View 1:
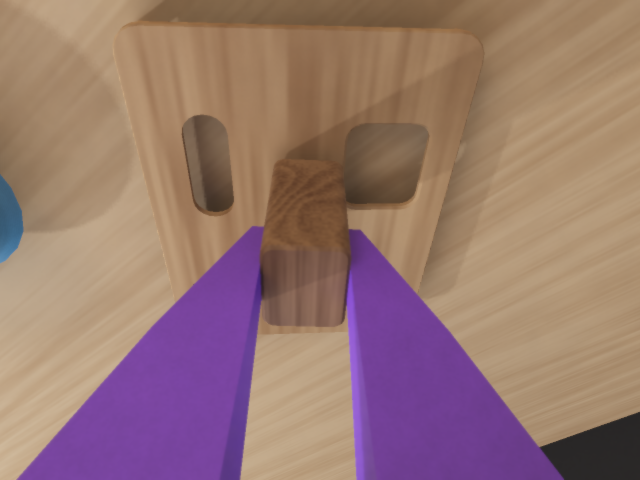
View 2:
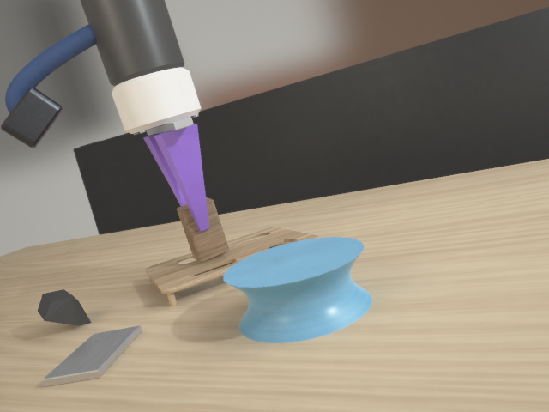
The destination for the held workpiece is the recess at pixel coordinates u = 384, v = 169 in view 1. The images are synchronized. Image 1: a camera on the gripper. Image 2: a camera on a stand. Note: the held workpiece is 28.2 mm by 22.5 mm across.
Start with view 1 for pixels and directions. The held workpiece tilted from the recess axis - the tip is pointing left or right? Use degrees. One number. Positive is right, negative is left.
3
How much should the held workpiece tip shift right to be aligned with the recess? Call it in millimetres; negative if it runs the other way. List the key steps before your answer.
Tip at (307, 196), recess at (384, 169)
Gap along the axis ≈ 3.4 mm
Pushed straight in, it lands at (306, 190)
Its miss has a component of 80.1 px left
Scale that way ≈ 2.95 px/mm
Offset = 80.1 / 2.95 = 27.2 mm
Final answer: 27.2
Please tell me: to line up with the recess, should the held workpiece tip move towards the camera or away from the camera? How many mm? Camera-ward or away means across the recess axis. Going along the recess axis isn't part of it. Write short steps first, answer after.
View 1: tip at (307, 196), recess at (384, 169)
View 2: tip at (211, 254), recess at (196, 256)
Let g be the gap along the axis, d the offset away from view 1's camera, and s the offset to the right in view 1
s ≈ -27.1 mm
In view 1 it looks 0.1 mm out along the axis: 0.58 g + 0.81 d + 0.12 s = 0.1
In view 2 it looks -1.6 mm out along the axis: 0.98 g + 0.09 d + 0.19 s = -1.6
Solving: g = 3.5 mm, d = 1.7 mm
Final answer: 1.7 mm towards
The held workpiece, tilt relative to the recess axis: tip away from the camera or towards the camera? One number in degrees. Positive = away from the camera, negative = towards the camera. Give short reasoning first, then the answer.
Tip at (307, 196)
30 mm back along its center line: (305, 251)
If it were straight, that would be at (313, 257)
The difference has a component of 7.3 px towards the camera
At about 2.54 px/mm, that's 7.3 / 2.54 = 2.9 mm
Its tail end leans asin(2.9 / 30) = 6° that way, so its tip points away from the camera
Final answer: 6
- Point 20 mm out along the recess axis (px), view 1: (396, 205)
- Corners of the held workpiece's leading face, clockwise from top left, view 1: (276, 159), (340, 162), (335, 229), (277, 227)
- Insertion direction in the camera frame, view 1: [-0.07, -0.67, 0.74]
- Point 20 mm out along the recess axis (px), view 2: (190, 235)
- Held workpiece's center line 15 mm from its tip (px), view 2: (206, 238)
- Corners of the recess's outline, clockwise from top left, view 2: (175, 260), (209, 249), (217, 253), (181, 264)
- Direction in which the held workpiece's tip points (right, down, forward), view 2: [0.28, 0.93, 0.24]
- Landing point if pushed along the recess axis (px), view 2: (212, 258)
